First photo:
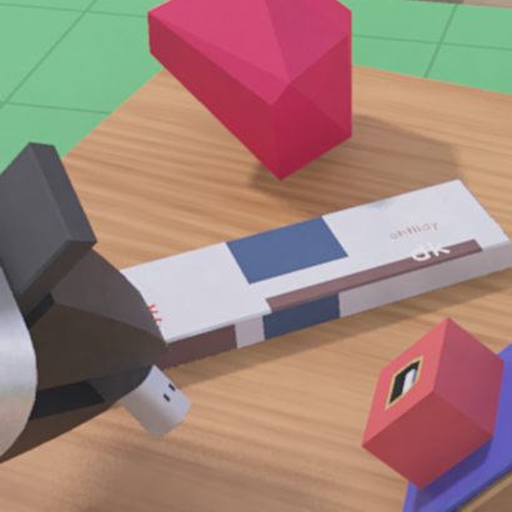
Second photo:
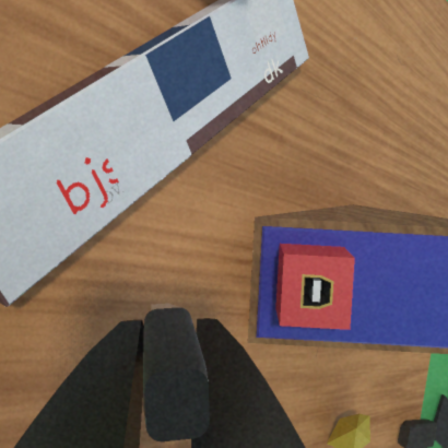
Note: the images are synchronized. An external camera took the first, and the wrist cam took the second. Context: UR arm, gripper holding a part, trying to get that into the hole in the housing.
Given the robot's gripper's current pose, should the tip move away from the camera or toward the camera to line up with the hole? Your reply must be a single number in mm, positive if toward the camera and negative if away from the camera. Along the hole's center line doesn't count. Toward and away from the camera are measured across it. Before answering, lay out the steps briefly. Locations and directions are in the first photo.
The first photo: tip at (175,420), hole at (405,380)
The second photo: tip at (166,319), hole at (317,292)
Let g be the gap along the axis, d the offset away from the first photo's camera, and s the offset downward in the first photo
s ≈ 32.3 mm
In the first photo it looks 32.5 mm out along the axis: 0.94 g + 0.35 d - 0.02 s = 32.5
In the second photo it looks -10.5 mm out along the axis: 0.32 g - 0.93 d + 0.19 s = -10.5
Solving: g = 25.4 mm, d = 26.6 mm
=> 26.6

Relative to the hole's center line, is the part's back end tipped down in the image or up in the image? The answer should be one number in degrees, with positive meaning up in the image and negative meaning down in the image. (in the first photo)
10

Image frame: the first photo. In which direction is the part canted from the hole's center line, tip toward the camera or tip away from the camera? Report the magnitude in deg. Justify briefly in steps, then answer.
If it were straight, the part would be seen about 76° from end-on
It's seen about 73° from end-on
Its back end leans 76 - 73 = 3° toward the camera, so its tip points away from the camera
=> away, 3 deg

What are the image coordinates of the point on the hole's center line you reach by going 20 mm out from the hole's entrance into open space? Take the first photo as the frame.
(326,321)

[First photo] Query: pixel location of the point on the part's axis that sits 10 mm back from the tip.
(141,386)

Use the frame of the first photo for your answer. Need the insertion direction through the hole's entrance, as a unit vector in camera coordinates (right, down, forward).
[0.73, 0.61, 0.29]

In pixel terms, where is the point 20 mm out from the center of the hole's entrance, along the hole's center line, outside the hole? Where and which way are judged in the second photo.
(328,314)

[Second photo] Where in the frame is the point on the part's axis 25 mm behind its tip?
(170,351)

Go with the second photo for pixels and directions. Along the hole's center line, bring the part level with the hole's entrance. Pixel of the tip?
(177,289)

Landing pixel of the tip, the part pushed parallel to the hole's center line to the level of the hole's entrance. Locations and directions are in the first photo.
(273,488)

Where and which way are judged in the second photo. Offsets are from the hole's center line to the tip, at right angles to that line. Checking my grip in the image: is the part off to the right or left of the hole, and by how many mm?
Left, 41.6 mm

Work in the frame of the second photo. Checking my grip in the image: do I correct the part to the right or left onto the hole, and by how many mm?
Right, 41.6 mm
